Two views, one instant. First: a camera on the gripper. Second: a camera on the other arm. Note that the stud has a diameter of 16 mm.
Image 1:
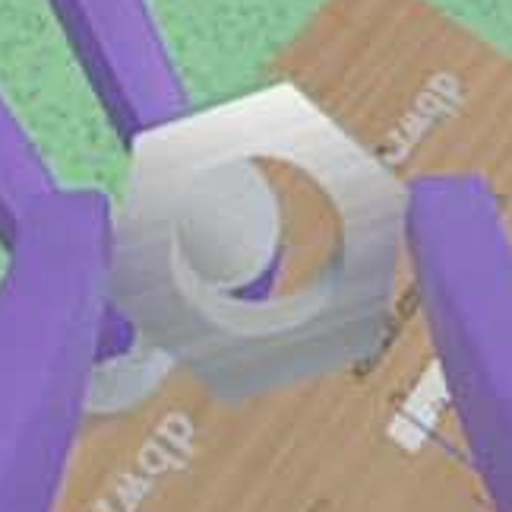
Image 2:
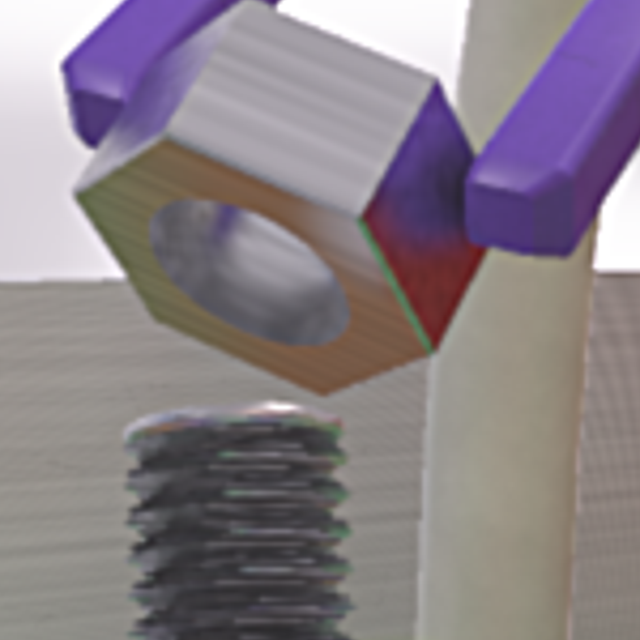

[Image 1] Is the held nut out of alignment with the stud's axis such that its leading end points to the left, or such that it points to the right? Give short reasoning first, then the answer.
Leading end at (256, 219)
10 mm back along its center line: (256, 237)
If it were straight, that would be at (293, 189)
The difference has a component of 31.5 px to the left
At about 9.93 px/mm, that's 31.5 / 9.93 = 3.2 mm
Its tail end leans asin(3.2 / 10) = 19° that way, so its leading end points to the right
Answer: right
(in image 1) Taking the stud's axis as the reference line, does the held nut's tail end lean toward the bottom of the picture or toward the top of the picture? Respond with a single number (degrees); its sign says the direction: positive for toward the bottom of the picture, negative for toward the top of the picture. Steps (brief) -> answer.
Leading end at (256, 219)
10 mm back along its center line: (256, 237)
If it were straight, that would be at (293, 189)
The difference has a component of 46.8 px toward the bottom of the picture
At about 10.45 px/mm, that's 46.8 / 10.45 = 4.5 mm
Its tail end leans asin(4.5 / 10) = 27° that way, so its leading end points toward the top of the picture
Answer: 27
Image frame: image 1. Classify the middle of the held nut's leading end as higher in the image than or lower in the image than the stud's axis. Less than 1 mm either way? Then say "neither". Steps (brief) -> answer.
Leading end at (256, 219), stud at (215, 215)
Gap along the axis ≈ 11.7 mm
Pushed straight on, it lands at (216, 250)
Its miss has a component of 35.5 px toward the bottom of the picture
Scale that way ≈ 9.34 px/mm
Offset = 35.5 / 9.34 = 3.8 mm
Answer: lower
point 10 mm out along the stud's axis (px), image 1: (248, 186)
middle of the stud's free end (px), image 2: (234, 425)
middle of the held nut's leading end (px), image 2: (247, 274)
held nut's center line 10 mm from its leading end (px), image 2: (305, 174)
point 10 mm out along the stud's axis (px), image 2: (229, 286)
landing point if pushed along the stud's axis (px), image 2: (254, 433)
